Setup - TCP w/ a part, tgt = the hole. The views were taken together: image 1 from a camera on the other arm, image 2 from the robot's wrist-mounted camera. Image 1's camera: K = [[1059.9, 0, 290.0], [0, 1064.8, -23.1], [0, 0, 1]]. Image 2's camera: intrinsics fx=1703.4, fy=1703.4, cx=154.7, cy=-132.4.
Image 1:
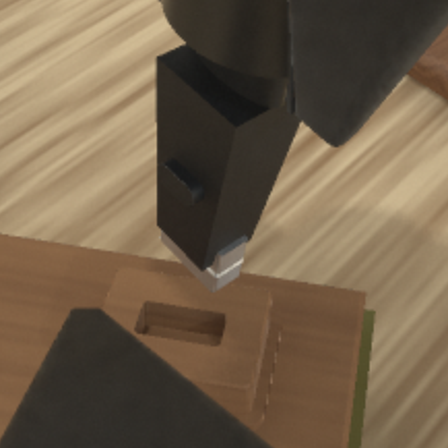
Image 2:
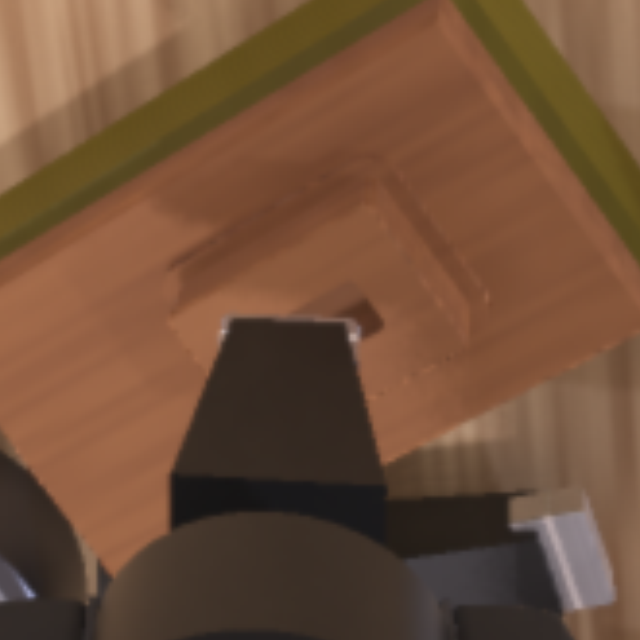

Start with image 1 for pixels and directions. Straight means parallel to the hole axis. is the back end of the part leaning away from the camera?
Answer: no

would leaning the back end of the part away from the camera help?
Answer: yes

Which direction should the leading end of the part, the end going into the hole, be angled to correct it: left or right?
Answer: right

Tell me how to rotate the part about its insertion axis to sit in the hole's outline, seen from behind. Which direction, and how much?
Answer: Counterclockwise, 36 degrees

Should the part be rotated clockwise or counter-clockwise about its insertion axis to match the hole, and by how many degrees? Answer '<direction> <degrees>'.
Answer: counter-clockwise 36

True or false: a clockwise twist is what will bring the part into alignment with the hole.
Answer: False

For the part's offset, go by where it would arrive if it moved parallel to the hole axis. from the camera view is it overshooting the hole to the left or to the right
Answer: to the right

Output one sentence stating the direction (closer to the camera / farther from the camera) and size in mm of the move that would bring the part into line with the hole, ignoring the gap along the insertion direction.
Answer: Move it 4 mm closer to the camera.

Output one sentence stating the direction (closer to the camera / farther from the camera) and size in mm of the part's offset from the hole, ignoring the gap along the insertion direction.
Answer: The part is 4 mm farther from the camera.

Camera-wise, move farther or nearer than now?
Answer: Nearer
